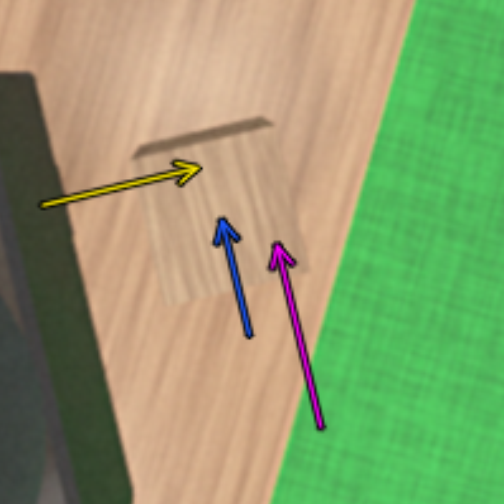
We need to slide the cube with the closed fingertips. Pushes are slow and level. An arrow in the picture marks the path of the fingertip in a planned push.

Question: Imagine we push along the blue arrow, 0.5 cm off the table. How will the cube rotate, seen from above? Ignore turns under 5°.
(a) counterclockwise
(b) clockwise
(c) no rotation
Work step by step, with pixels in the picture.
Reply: The push goes from (249, 335) to (222, 221).
In the picture, it goes mostly up.
The center of mass is at (217, 202). Projected to the push's height, it's at (215, 194).
The push's line passes through the center of mass.
Pushing up, through the center of mass, slides it with almost no turn.
Answer: c
